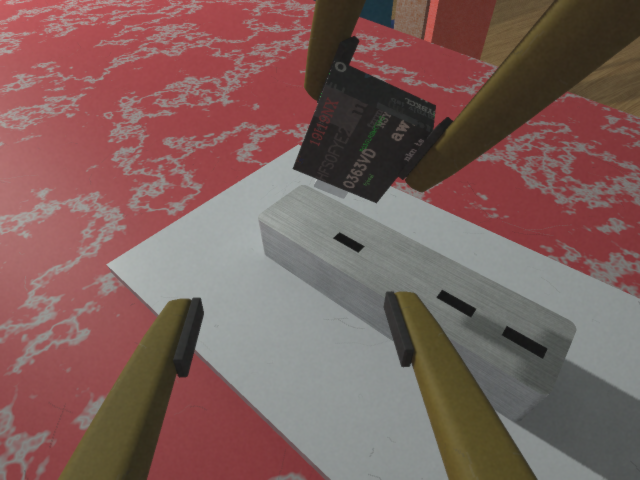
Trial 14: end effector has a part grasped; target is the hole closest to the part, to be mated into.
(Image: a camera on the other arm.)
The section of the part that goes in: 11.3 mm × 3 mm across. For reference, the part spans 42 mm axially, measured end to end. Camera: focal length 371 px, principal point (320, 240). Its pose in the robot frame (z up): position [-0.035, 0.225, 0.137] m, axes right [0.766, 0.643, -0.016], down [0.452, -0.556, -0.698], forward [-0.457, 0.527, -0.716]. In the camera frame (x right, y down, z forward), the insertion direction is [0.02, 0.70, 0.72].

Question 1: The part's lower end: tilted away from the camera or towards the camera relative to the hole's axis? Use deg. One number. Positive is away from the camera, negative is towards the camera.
15

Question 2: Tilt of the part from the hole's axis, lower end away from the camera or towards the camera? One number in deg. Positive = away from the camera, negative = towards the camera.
15

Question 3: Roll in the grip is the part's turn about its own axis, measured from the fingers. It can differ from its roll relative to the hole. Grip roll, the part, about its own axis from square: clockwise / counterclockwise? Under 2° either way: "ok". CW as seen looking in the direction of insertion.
counterclockwise

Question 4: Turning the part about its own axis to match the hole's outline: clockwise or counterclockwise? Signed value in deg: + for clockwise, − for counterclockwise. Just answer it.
28

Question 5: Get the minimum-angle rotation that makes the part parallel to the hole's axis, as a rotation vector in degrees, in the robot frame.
[0, -24, 0]

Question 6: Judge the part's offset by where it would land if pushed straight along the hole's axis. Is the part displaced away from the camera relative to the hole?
No

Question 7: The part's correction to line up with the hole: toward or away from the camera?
Away

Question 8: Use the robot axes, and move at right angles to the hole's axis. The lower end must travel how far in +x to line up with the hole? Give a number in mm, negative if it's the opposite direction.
4.5

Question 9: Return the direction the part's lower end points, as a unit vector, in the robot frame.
[-0.41, 0.00, -0.91]

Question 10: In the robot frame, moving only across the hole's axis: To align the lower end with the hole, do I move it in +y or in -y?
+y

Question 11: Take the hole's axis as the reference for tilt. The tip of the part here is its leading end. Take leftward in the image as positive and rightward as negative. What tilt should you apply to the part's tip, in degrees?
-19°

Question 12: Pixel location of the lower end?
(329, 189)

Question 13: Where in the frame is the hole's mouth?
(348, 242)

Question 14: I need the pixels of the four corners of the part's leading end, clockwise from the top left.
(316, 180), (344, 192), (343, 198), (314, 187)

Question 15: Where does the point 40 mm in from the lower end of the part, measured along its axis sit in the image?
(381, 100)

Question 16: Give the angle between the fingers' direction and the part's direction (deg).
0°

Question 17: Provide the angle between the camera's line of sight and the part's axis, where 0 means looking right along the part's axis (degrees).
40°

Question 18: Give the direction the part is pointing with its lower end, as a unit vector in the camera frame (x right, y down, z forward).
[-0.30, 0.45, 0.84]

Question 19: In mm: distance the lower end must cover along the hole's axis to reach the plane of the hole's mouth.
28.4 mm

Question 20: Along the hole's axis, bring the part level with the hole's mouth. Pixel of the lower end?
(329, 246)

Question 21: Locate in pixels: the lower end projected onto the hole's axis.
(351, 185)
